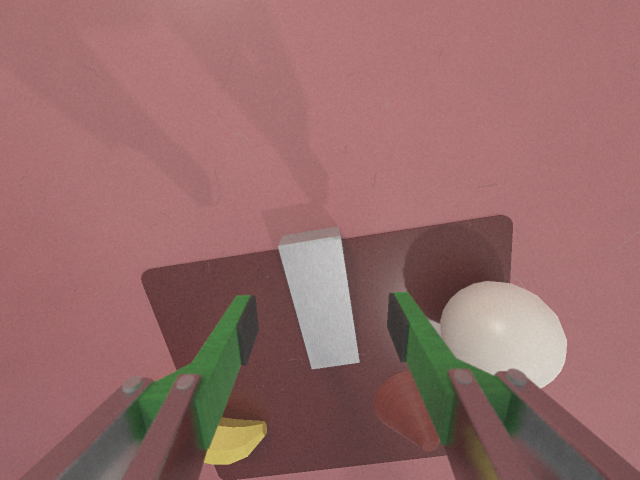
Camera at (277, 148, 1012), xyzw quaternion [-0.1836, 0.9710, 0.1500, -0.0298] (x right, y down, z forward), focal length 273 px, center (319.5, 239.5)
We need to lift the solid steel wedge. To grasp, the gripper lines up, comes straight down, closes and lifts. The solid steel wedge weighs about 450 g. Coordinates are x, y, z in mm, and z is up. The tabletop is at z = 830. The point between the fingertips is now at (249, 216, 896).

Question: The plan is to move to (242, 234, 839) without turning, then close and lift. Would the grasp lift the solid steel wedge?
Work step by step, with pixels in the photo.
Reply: Open fingertips: (276, 292) and (365, 290)
Their height above the table: 9 mm
Way in: clear.
The fingers overlap it by 8 mm from their tips.
Width at the pads: 41 mm
Once gripped, the pads press on it about 10° from head-on.
Weight: about 450 g
Center of mass: (320, 290), 1 mm horizontally from the middle of where it's gripped
The pads can hold that.
Answer: Yes.

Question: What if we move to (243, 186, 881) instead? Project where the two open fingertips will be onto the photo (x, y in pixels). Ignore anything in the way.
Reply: (291, 252) and (414, 249)

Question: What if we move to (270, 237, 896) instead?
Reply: (204, 332) and (330, 329)
